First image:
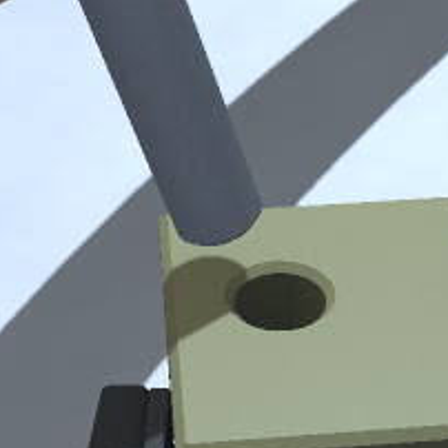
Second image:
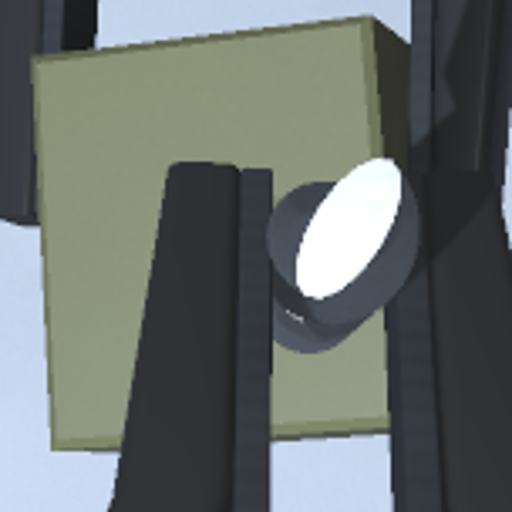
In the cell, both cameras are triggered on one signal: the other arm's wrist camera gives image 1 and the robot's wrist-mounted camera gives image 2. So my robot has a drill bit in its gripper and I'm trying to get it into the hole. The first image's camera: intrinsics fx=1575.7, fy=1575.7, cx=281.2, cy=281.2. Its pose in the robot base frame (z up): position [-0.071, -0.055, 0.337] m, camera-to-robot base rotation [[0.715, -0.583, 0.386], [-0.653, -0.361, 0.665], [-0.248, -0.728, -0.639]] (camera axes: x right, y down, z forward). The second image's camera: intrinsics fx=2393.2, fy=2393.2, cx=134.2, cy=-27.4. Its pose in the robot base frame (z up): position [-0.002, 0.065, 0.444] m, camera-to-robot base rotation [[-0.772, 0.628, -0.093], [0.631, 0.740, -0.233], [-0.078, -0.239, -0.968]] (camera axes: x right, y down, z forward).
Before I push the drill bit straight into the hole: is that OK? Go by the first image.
No. Swing the drill bit's rear end 16.5° to the right, pivoting on its leading end. Move the drill bit 5.3 mm to the right and 4.1 mm nearer to the camera. Then slide it straight in.
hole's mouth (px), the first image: [279, 294]
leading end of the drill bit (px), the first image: [222, 223]
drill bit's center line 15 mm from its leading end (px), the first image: [169, 91]
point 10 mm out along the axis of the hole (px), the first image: [279, 208]
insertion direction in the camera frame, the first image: [0.00, 0.78, 0.62]
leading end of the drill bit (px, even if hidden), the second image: [308, 301]
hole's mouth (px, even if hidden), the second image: [263, 256]
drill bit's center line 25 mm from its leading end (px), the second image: [318, 282]
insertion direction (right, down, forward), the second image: [0.32, 0.19, 0.93]
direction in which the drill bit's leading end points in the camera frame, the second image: [0.04, 0.19, 0.98]
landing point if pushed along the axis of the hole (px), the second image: [324, 305]
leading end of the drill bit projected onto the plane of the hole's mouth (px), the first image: [223, 268]
